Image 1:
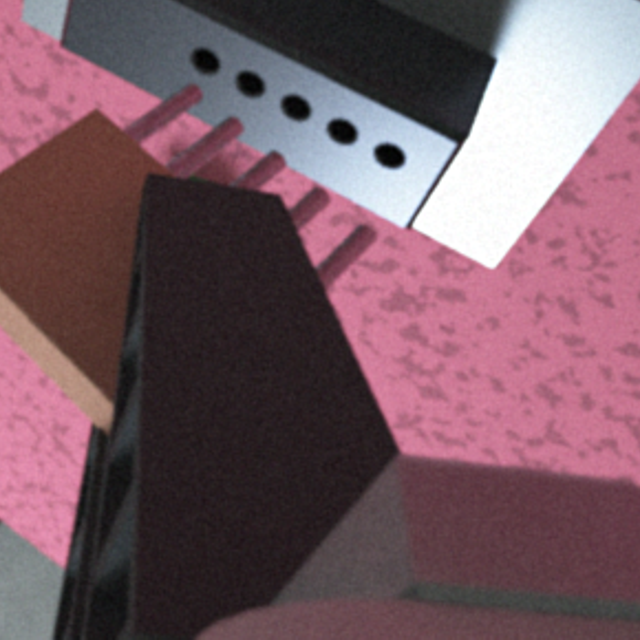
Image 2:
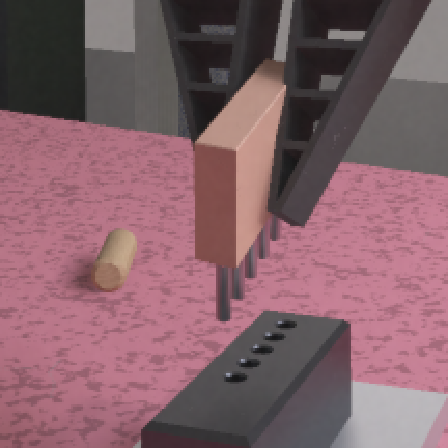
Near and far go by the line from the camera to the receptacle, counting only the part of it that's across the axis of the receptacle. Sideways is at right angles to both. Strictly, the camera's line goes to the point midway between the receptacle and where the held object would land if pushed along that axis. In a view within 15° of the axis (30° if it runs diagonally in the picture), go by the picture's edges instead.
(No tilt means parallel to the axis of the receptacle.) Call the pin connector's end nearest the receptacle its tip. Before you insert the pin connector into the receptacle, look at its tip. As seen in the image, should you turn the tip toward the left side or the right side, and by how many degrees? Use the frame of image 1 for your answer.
The left side, 15 degrees
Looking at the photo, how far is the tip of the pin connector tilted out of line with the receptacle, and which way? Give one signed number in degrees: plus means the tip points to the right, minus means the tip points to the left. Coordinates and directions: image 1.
15°
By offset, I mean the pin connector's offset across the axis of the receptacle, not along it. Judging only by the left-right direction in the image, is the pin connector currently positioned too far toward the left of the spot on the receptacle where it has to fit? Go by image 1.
No
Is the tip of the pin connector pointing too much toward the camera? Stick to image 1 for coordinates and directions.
Yes
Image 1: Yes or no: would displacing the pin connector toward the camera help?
No
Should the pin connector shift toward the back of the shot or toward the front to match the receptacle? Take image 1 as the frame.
Toward the back
